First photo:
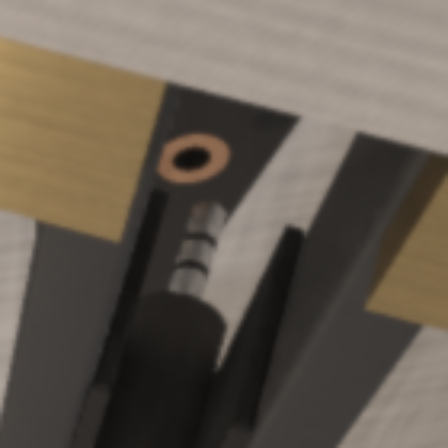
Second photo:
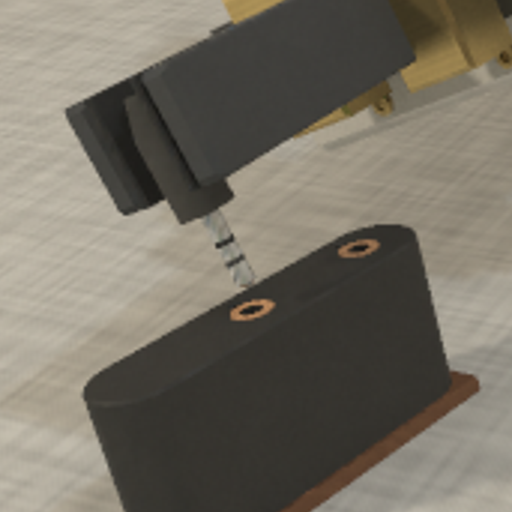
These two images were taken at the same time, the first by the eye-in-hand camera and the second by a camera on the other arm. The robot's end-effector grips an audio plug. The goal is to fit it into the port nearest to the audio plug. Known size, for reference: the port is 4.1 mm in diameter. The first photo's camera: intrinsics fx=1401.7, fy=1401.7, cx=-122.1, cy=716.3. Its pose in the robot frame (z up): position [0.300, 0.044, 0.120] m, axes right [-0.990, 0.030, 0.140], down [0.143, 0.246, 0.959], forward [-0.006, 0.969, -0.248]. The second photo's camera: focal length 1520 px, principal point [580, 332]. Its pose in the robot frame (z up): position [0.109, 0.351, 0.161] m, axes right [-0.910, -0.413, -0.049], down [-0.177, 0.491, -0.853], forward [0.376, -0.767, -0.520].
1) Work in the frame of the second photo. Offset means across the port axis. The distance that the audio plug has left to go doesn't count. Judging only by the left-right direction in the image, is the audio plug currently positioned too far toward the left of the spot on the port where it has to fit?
No
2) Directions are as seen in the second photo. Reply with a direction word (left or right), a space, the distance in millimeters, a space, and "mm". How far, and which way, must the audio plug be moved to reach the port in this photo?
left 0.6 mm
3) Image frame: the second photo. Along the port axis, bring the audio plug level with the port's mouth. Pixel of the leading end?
[256, 313]
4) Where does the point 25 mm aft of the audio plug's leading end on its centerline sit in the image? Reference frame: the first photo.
[151, 415]
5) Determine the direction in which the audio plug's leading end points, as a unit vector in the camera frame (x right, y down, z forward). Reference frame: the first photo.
[0.30, -0.92, 0.26]
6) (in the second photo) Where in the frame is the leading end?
[248, 284]
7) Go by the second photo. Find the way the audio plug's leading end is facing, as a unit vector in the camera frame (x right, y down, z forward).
[0.42, 0.86, 0.28]
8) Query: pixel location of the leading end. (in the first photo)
[209, 209]
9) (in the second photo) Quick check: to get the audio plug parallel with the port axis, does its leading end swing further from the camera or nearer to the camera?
Further
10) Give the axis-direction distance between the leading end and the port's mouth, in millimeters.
5.4 mm
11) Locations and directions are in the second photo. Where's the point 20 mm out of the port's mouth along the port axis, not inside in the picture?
[219, 201]
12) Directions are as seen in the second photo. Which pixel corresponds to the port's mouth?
[251, 310]
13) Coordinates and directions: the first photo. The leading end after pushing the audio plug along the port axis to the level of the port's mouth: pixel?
[207, 165]
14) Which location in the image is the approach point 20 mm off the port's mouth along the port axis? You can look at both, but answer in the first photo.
[201, 327]
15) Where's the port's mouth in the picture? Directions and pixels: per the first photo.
[191, 158]
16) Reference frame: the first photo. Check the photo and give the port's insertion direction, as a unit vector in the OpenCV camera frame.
[0.01, -0.96, 0.28]
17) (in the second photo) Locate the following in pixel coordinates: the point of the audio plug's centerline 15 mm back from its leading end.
[204, 205]
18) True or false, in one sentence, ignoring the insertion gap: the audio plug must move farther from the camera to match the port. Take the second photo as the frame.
True, it must move farther from the camera.
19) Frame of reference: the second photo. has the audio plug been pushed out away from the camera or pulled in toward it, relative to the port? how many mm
pulled in toward the camera, 2.0 mm
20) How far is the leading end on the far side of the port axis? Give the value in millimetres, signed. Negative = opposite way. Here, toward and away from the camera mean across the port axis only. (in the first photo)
1.4
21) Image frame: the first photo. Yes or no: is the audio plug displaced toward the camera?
No
